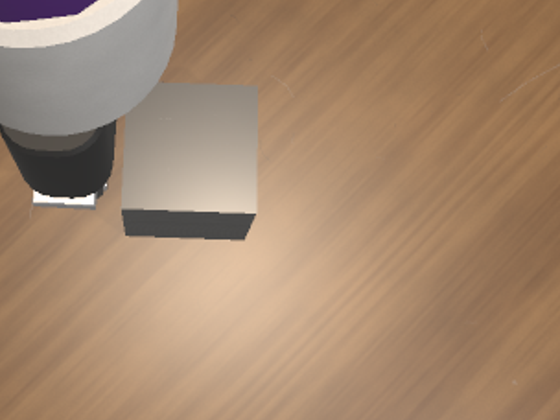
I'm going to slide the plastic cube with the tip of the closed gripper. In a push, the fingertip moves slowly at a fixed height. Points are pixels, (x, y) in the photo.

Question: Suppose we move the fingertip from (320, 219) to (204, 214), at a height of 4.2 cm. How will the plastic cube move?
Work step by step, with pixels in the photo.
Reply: In the photo, it goes mostly left.
The center of mass is at (188, 164). Projected to the push's height, it's at (189, 155).
The push's line passes below the center of mass.
Pushing left, below the center of mass, turns it clockwise.
Answer: It slides, and turns clockwise by about 25° (seen from above).
